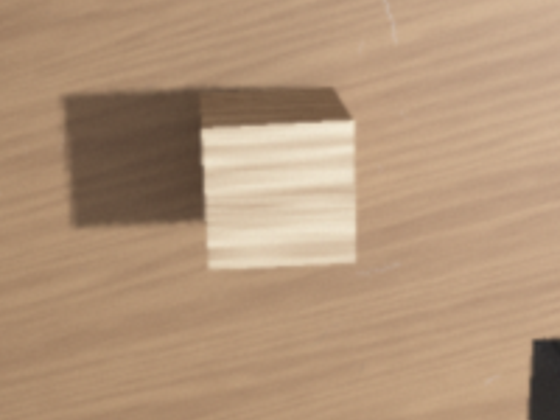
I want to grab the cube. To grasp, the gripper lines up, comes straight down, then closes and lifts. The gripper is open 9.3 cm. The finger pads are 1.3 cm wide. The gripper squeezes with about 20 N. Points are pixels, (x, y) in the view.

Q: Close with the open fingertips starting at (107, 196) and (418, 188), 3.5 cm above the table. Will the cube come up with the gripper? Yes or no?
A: Yes
